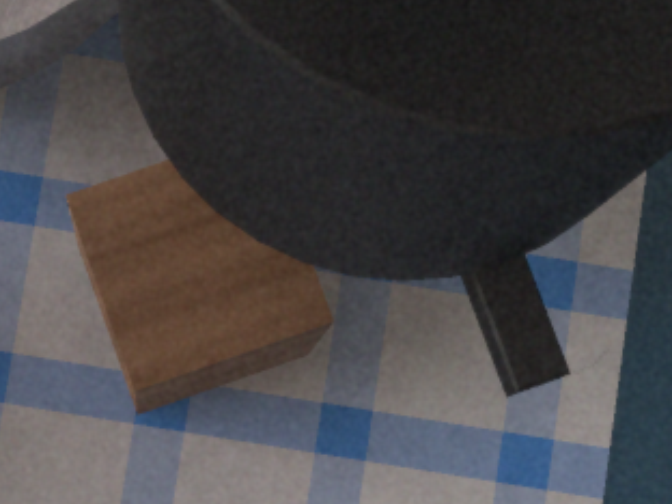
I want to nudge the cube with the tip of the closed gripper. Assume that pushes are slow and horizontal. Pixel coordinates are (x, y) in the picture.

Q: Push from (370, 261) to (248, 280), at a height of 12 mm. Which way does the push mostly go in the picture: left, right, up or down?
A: left

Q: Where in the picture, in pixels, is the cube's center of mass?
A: (195, 281)

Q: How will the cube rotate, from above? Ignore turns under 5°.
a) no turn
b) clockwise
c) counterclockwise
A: a
